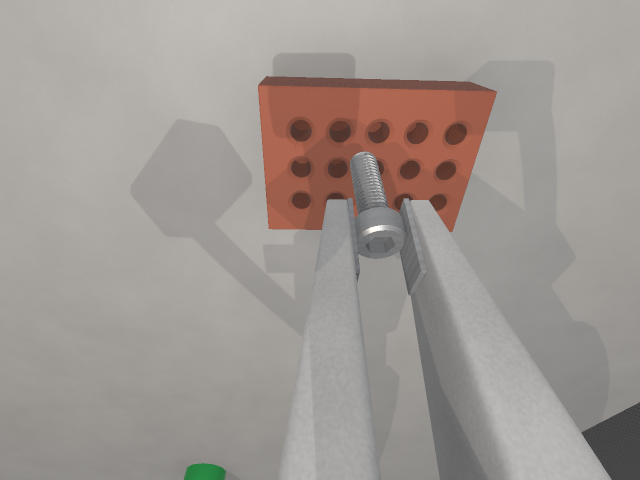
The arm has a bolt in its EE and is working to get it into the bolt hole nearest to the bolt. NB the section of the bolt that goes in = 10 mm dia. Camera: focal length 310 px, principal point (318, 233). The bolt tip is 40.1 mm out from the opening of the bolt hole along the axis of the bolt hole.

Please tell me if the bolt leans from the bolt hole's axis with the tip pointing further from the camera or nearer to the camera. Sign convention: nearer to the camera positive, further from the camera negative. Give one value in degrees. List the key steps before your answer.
Tip at (362, 162)
30 mm back along its center line: (375, 222)
If it were straight, that would be at (376, 200)
The difference has a component of 23.5 px further from the camera
At about 2.86 px/mm, that's 23.5 / 2.86 = 8.2 mm
Its rear end leans asin(8.2 / 30) = 16° that way, so its tip points nearer to the camera
Answer: 16
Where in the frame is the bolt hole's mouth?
(340, 133)
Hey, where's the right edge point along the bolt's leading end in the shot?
(375, 158)
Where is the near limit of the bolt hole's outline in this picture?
(337, 122)
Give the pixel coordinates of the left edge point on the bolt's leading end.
(350, 165)
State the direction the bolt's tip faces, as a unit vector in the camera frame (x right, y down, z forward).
[-0.04, -0.77, 0.64]
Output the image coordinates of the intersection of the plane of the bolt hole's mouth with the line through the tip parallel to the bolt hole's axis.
(351, 131)
